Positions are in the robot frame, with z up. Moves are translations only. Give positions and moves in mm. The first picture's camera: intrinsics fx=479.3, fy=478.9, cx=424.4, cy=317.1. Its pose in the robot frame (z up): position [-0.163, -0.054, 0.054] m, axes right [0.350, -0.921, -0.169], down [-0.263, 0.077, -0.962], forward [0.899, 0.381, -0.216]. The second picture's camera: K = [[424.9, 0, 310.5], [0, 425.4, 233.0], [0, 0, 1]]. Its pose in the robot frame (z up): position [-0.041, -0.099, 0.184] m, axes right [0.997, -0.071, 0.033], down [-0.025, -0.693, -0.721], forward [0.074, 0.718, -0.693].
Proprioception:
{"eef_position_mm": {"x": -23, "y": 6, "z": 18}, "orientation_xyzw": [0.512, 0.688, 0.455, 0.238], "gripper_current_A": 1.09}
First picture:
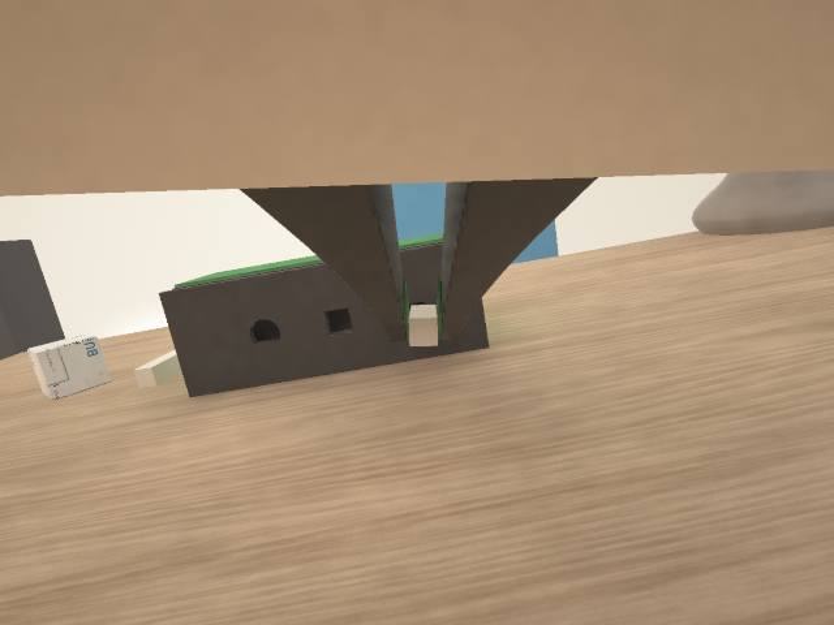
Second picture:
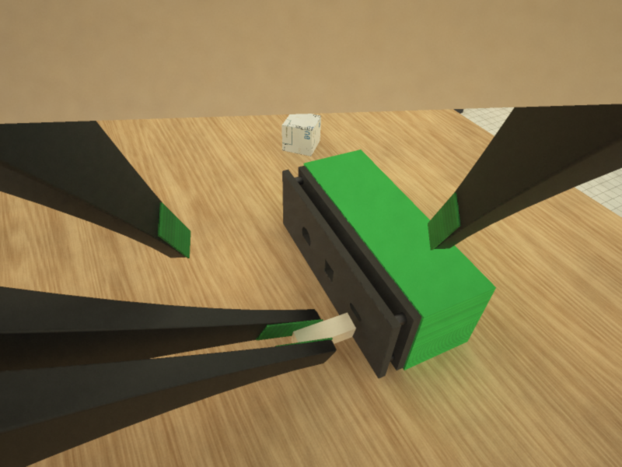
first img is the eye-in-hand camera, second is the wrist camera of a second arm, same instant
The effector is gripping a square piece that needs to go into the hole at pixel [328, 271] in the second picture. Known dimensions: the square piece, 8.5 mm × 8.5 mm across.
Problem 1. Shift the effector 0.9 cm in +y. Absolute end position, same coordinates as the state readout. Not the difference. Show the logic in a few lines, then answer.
Now at {"x": -23, "y": 6, "z": 18}
Move by {"x": 0, "y": 9, "z": 0}
x: -23 + 0 = -23
y: 6 + 9 = 15
z: 18 + 0 = 18
Answer: {"x": -23, "y": 15, "z": 18}
